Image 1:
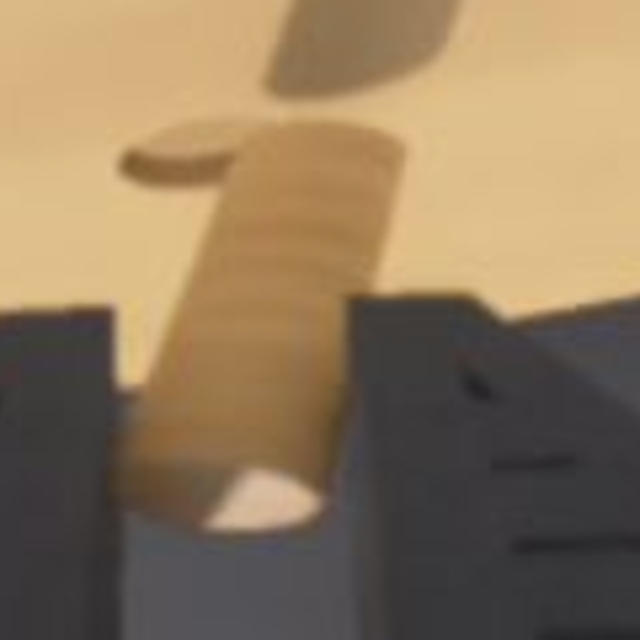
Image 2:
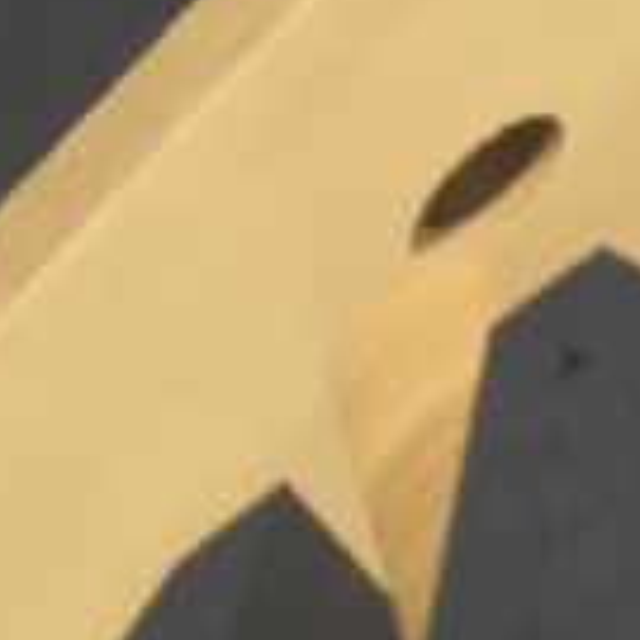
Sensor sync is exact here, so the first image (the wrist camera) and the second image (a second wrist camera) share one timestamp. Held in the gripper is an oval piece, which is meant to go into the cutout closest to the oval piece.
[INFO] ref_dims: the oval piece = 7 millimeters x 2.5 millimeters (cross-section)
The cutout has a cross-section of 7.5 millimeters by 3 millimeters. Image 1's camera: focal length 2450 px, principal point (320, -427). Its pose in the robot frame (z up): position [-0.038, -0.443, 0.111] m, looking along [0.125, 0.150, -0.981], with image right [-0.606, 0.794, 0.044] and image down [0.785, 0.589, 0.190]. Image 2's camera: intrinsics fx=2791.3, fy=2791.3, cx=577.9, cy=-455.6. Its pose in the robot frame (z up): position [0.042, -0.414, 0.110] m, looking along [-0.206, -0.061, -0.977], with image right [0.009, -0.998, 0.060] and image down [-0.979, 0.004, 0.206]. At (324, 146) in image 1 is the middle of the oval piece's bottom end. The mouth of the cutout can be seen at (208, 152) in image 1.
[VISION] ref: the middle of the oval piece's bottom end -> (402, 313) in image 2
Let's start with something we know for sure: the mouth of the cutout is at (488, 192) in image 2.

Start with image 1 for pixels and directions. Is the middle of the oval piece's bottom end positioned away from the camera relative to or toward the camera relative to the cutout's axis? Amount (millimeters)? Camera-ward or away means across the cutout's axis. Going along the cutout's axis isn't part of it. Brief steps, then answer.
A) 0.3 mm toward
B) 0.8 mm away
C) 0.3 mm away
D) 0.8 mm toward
Image 1: tip at (324, 146), cutout at (208, 152)
Image 2: tip at (402, 313), cutout at (488, 192)
Let g be the gap along the axis, d the offset away from image 1's camera, and s the offset to the right in image 1
s ≈ 4.9 mm
In image 1 it looks -0.2 mm out along the axis: 0.41 g + 0.91 d - 0.05 s = -0.2
In image 2 it looks 4.1 mm out along the axis: 0.42 g - 0.73 d + 0.54 s = 4.1
Solving: g = 2.0 mm, d = -0.8 mm
=> D

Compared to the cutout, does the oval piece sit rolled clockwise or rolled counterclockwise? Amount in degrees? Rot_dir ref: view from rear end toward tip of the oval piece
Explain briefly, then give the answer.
Across its tip, its midline runs from (243, 142) to (406, 150)
Matched to the cutout, that would run from (244, 154) to (405, 138)
So it's rolled about 9° clockwise
=> clockwise, 9°

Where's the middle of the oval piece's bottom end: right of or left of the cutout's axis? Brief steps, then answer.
Tip at (324, 146), cutout at (208, 152)
Gap along the axis ≈ 2.0 mm
Pushed straight in, it lands at (322, 126)
Its miss has a component of 115.1 px right
Scale that way ≈ 23.73 px/mm
Offset = 115.1 / 23.73 = 4.9 mm
=> right

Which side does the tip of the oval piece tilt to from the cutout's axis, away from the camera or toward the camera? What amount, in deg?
toward, 1°

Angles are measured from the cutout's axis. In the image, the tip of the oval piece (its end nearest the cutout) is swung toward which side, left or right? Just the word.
right

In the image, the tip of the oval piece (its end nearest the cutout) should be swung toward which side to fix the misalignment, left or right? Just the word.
left

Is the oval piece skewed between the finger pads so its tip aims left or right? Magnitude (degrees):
right, 11°
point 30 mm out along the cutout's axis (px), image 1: (207, 572)
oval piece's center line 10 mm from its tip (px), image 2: (442, 418)
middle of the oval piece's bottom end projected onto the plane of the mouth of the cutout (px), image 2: (402, 287)

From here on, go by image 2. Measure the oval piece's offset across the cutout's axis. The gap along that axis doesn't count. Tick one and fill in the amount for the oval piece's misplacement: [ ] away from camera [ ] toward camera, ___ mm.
Away from camera, 3.7 mm
